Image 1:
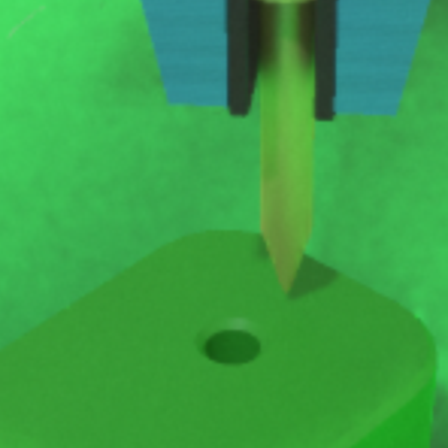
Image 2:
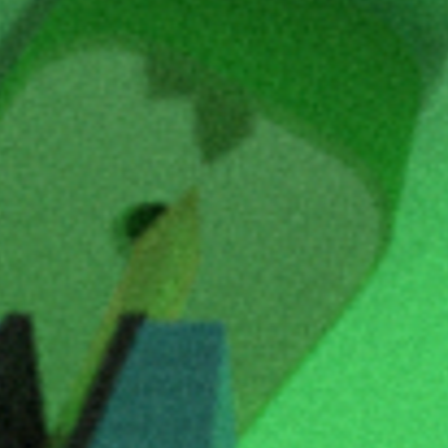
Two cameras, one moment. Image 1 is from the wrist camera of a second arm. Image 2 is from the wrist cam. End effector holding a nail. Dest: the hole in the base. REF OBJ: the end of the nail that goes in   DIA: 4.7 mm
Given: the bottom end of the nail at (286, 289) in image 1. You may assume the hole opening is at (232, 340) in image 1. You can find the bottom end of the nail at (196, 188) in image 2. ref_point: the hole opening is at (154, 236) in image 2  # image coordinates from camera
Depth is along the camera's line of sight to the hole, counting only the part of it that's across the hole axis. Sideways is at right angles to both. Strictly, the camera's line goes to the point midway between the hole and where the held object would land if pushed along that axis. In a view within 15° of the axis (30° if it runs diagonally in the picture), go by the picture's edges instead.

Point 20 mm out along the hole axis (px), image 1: (230, 158)
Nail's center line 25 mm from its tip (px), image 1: (287, 51)
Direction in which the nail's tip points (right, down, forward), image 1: [0.05, 0.78, 0.62]
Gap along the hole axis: 1.7 mm
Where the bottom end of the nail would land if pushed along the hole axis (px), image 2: (202, 172)
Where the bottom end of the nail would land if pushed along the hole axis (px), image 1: (286, 303)

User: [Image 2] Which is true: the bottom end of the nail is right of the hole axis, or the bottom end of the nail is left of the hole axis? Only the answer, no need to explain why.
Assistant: Right

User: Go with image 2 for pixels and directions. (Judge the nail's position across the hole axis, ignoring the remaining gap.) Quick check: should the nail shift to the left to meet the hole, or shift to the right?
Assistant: It should shift to the left.

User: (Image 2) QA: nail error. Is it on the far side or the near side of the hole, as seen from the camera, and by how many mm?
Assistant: Near side, 7.2 mm

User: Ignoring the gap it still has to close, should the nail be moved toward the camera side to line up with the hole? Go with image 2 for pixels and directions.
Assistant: No

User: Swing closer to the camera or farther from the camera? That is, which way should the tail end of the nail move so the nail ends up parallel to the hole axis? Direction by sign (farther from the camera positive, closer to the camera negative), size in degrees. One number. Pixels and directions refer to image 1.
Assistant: -1

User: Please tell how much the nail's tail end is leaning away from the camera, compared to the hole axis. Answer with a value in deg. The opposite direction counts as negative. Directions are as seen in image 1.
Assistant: +1
